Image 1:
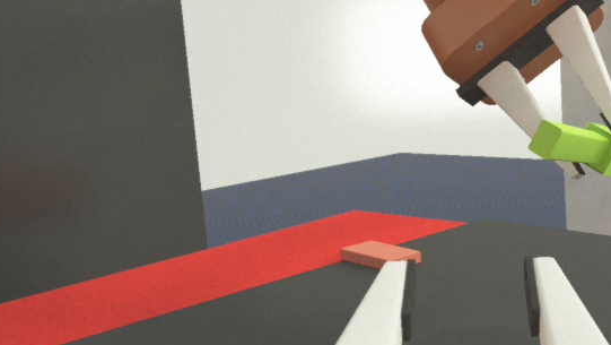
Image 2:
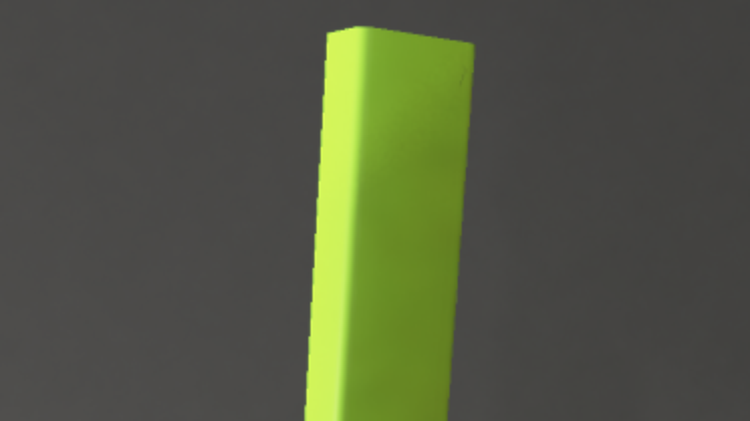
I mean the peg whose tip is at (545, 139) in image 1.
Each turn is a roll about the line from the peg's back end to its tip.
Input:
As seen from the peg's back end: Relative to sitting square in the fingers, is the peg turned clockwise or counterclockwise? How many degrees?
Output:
clockwise, 24°
